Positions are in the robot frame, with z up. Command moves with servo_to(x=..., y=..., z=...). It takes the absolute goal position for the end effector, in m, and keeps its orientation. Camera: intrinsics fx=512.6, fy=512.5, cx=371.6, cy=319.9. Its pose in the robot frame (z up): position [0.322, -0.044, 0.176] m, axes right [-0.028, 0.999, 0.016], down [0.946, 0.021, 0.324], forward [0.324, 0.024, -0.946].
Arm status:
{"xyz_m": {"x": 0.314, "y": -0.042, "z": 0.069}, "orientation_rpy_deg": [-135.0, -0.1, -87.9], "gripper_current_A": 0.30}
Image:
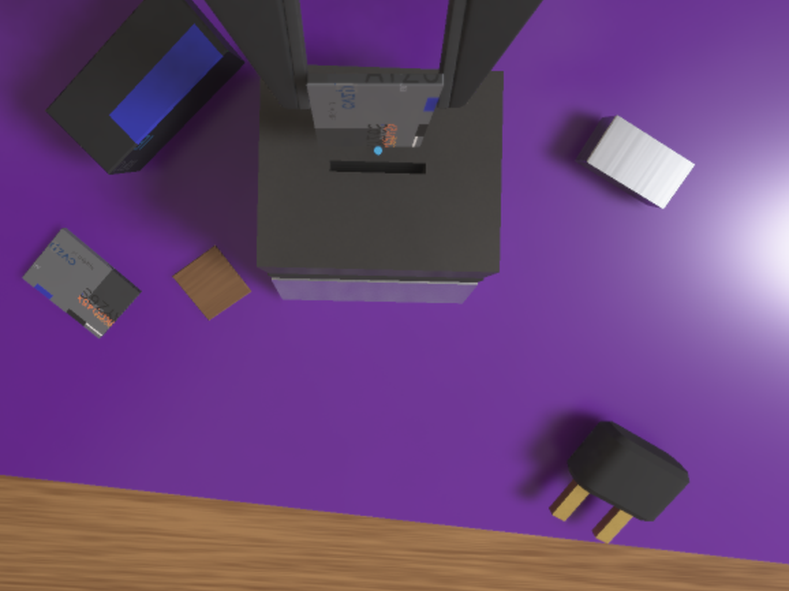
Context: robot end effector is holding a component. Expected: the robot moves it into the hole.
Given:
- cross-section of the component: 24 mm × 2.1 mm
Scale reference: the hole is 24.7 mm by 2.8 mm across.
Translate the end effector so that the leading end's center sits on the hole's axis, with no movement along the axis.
servo_to(x=0.317, y=-0.040, z=0.070)
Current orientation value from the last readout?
[-135.0, -0.1, -87.9]
